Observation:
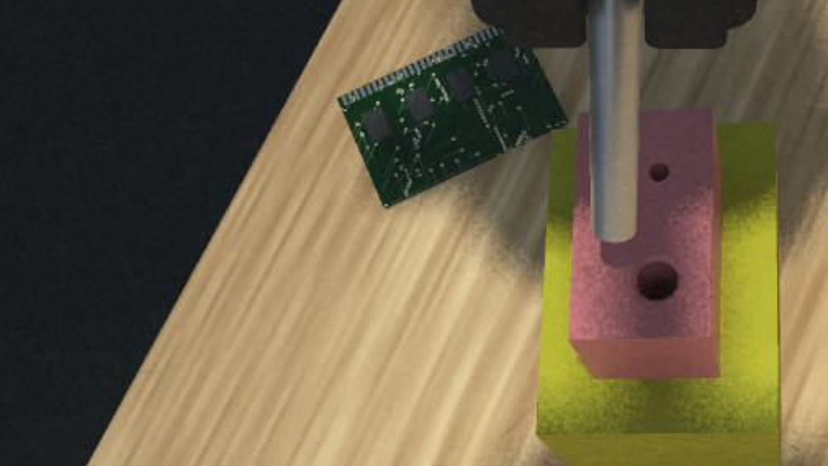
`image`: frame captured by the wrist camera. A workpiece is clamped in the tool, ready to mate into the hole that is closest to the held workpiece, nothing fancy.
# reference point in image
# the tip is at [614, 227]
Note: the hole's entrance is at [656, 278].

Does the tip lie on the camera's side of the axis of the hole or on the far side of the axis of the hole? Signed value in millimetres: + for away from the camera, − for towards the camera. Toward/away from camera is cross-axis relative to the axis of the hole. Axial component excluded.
3
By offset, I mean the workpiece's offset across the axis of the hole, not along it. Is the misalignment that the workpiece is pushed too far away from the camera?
Yes
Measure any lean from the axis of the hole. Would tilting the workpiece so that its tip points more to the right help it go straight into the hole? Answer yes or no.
yes
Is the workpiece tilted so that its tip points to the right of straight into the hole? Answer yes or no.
no
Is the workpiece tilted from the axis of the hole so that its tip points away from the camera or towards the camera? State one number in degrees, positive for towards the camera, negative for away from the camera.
22
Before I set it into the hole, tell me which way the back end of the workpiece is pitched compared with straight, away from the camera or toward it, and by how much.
Away from the camera by 22°
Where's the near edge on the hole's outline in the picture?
[663, 297]
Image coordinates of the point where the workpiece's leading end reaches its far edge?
[606, 214]
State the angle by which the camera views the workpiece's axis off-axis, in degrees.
51
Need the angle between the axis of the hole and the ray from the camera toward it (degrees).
24
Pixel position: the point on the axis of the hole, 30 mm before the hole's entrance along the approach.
[629, 198]
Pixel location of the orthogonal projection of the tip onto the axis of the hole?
[642, 236]
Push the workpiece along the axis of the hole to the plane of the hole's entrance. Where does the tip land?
[631, 270]
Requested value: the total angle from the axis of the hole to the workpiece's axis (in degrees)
27
